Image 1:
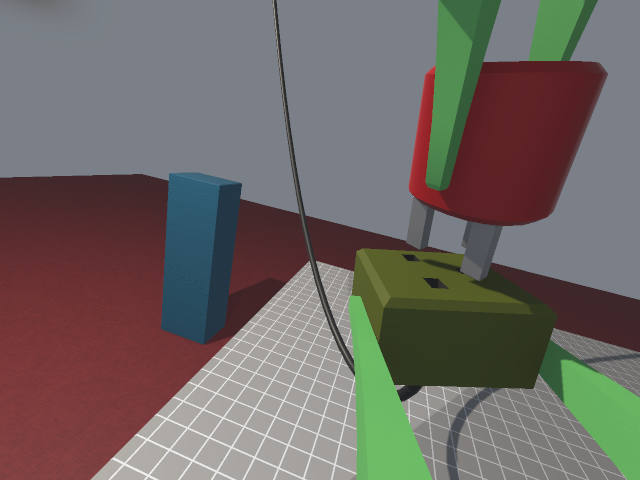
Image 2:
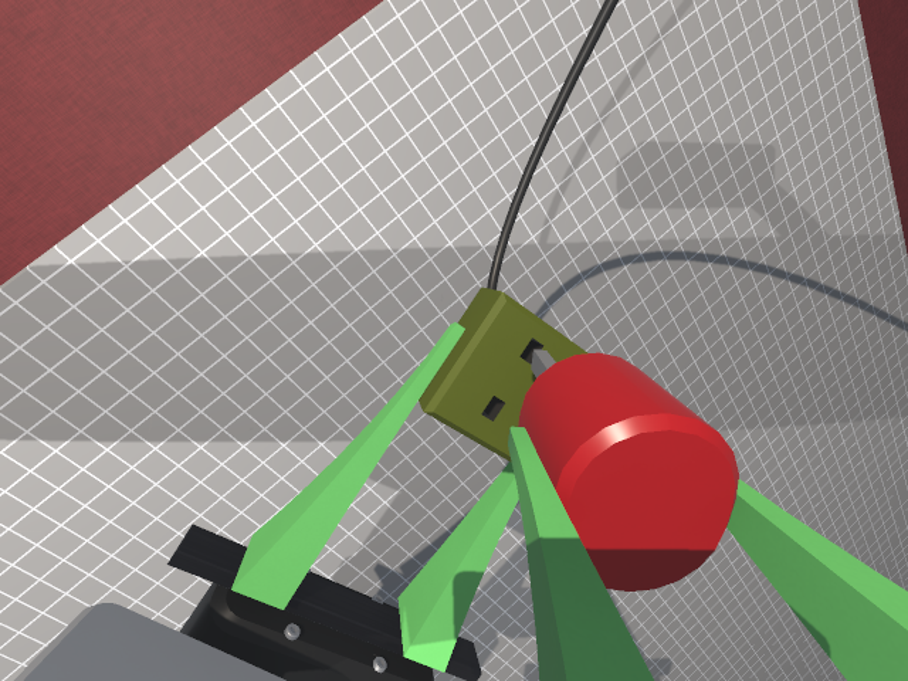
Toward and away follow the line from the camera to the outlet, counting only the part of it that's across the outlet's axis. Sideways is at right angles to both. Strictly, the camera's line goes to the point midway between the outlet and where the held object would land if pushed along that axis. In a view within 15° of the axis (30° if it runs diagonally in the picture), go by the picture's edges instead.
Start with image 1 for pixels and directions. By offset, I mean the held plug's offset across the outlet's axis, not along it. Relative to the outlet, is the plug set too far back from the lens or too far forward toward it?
Too far back from the lens, 7.2 mm.
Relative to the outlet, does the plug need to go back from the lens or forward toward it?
Forward toward the lens, 7.2 mm.
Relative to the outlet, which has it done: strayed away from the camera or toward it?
away
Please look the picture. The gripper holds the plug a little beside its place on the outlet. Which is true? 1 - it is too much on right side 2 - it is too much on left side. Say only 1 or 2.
1
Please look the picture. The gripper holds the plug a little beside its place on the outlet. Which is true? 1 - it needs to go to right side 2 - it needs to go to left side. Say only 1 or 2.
2
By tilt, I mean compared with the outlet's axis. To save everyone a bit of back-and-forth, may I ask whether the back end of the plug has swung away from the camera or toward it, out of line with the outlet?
Toward
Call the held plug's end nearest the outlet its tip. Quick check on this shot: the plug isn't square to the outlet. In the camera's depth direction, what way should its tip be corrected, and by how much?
Toward the camera, 12°
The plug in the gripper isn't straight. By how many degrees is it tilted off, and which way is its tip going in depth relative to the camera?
12°, tip away from the camera
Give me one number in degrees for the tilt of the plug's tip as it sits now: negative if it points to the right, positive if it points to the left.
+2°
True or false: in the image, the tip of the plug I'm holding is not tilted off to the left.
False
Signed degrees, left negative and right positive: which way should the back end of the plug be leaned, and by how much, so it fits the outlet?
-2°
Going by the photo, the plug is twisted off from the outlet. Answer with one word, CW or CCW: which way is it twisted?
CCW
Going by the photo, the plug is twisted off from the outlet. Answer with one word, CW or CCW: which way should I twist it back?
CW
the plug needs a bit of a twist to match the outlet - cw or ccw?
cw
